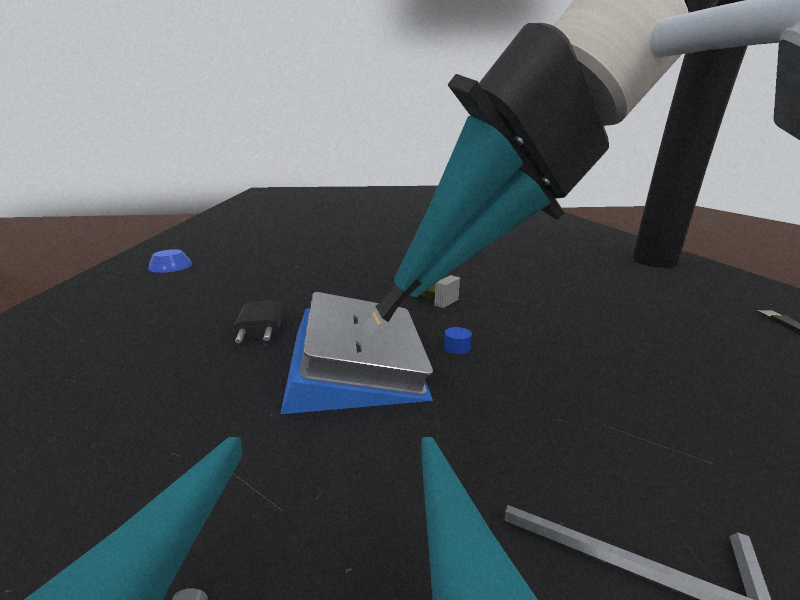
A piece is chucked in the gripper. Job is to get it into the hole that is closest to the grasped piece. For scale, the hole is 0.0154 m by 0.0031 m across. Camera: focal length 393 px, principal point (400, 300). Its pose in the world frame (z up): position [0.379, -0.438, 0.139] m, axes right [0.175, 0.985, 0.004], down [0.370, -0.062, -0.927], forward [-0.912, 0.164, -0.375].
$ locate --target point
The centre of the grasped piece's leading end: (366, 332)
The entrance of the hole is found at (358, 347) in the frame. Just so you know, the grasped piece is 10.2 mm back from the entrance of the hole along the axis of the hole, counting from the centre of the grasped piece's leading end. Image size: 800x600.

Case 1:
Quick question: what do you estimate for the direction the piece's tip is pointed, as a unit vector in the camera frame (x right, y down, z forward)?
[-0.64, 0.74, 0.21]
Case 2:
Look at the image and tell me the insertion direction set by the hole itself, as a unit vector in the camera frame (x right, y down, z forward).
[-0.25, 0.91, 0.33]
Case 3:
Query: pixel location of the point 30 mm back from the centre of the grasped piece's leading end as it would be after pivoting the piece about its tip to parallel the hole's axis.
(378, 284)
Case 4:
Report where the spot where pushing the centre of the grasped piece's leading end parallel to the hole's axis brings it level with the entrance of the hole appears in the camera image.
(362, 347)
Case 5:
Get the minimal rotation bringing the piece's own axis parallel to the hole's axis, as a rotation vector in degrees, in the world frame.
[25, -1, 0]
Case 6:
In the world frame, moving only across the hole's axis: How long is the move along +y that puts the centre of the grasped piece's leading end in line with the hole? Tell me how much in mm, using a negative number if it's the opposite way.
-2
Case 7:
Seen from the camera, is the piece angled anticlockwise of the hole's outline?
Yes
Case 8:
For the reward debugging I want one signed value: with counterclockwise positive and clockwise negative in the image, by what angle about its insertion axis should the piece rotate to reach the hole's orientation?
-16°
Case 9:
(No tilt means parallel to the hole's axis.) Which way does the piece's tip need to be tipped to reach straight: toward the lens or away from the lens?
Away from the lens, by 4°.
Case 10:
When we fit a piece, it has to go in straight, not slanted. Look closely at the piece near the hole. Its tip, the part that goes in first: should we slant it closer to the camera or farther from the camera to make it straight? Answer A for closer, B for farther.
B
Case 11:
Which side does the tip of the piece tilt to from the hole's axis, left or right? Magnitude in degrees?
Left, 25°
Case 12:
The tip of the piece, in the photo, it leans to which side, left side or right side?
left
